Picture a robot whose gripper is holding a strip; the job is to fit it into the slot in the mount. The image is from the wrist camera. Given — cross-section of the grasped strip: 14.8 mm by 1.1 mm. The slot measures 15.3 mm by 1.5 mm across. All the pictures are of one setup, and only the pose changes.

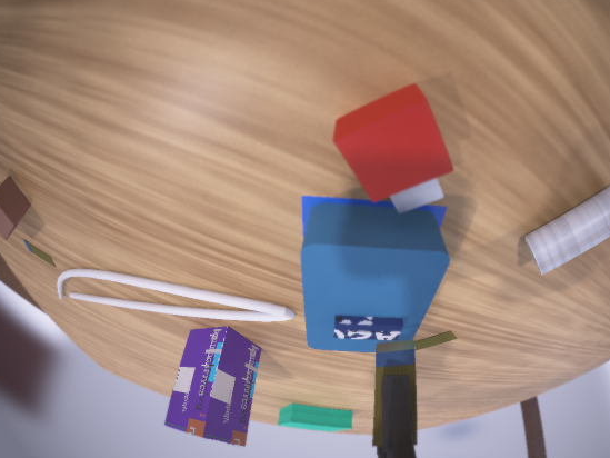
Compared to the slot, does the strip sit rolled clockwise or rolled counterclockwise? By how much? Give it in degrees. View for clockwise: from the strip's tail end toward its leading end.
22° counterclockwise
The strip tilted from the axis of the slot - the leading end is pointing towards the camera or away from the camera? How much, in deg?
3° towards
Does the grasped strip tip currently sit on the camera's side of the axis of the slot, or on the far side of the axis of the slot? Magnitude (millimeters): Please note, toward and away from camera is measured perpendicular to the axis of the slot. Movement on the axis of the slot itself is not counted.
5.7 mm to the far side

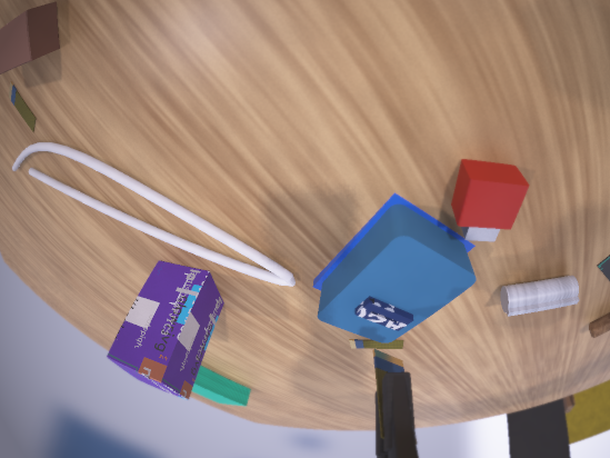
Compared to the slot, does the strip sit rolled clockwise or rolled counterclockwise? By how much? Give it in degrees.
0°
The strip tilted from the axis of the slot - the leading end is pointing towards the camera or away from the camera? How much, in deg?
16° away
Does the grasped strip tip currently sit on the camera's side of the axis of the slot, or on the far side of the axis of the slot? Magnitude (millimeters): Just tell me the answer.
1.6 mm to the far side

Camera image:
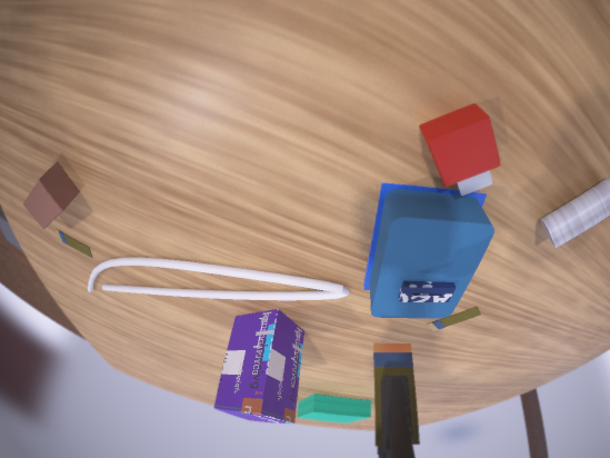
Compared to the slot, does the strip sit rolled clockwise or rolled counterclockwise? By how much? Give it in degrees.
0°
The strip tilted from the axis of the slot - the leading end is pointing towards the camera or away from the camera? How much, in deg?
1° towards
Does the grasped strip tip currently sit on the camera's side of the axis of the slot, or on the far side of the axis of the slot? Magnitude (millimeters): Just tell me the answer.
6.9 mm to the camera's side

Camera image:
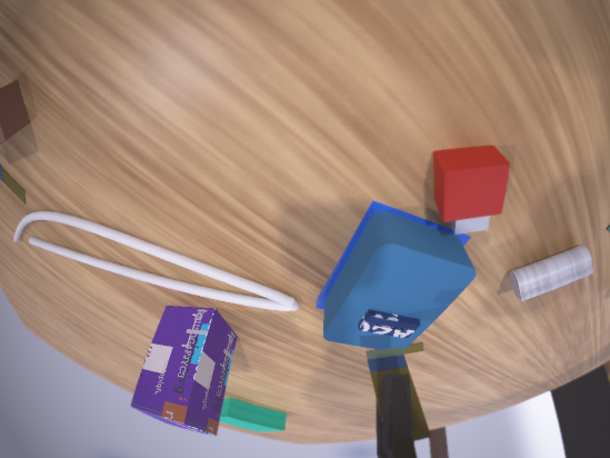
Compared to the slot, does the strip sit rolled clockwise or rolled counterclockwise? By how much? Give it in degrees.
18° counterclockwise
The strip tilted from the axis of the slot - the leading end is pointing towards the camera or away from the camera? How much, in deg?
5° away
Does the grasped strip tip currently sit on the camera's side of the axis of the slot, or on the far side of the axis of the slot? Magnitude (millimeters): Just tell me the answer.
2.5 mm to the camera's side

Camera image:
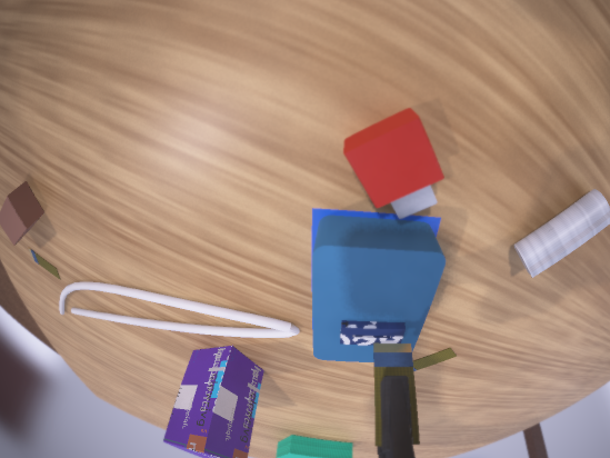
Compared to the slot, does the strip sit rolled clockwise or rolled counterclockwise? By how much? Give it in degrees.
0°
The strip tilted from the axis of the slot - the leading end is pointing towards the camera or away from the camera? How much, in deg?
8° towards
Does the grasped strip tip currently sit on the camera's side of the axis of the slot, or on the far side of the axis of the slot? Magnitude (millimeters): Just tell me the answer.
1.5 mm to the far side

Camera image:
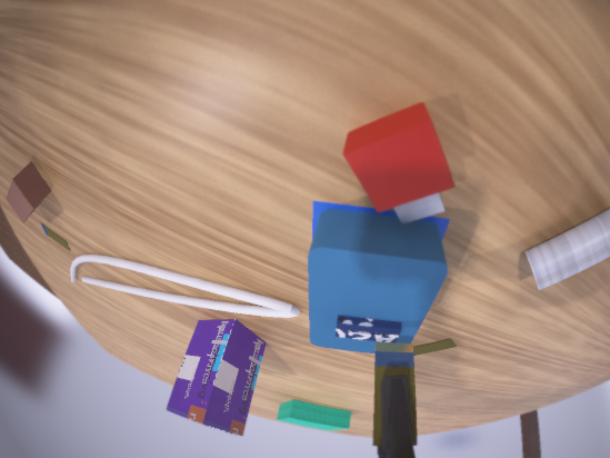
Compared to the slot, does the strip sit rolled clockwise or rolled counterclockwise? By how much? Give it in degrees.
1° counterclockwise
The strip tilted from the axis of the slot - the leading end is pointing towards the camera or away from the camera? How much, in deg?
2° towards
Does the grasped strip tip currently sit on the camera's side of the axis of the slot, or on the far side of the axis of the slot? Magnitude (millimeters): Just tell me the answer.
1.4 mm to the far side
